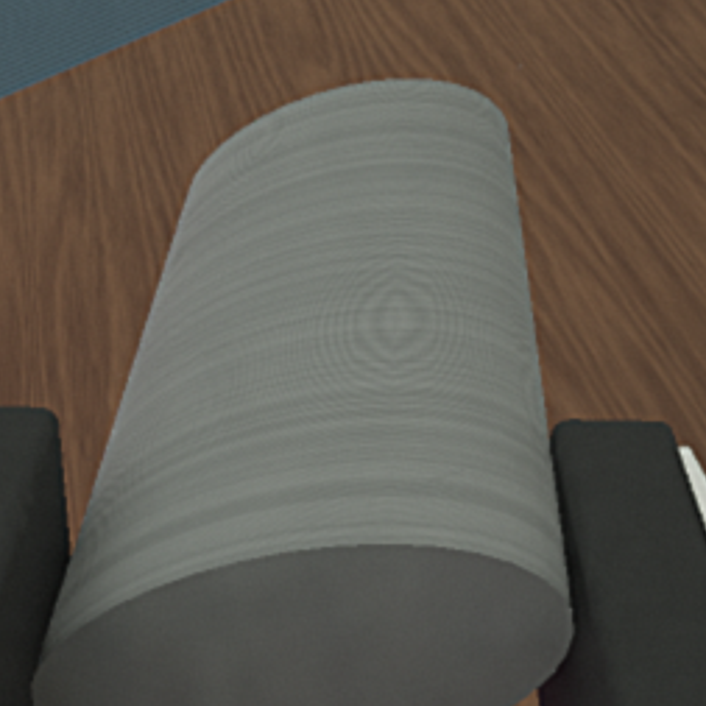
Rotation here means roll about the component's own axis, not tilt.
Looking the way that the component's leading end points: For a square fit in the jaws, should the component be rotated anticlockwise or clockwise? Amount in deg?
20° clockwise

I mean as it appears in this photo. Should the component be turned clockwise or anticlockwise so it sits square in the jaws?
Clockwise

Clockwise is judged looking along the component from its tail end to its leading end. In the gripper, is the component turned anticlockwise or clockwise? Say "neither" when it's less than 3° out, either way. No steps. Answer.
Anticlockwise
